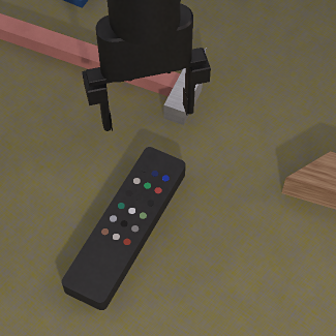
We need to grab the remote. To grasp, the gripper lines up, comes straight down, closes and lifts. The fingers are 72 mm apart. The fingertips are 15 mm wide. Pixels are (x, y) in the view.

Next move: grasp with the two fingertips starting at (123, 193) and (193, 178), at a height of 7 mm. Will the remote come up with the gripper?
No.
